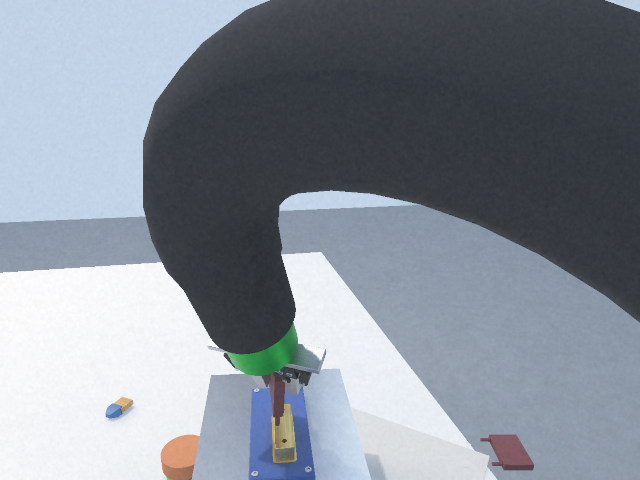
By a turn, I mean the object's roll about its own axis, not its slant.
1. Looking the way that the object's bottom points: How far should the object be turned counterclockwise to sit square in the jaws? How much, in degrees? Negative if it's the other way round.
-30
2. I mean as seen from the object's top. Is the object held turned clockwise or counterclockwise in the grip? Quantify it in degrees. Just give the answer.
30 degrees counterclockwise
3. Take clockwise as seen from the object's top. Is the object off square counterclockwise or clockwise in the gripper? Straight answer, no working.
counterclockwise
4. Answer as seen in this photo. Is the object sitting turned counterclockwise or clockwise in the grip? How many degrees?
30 degrees counterclockwise
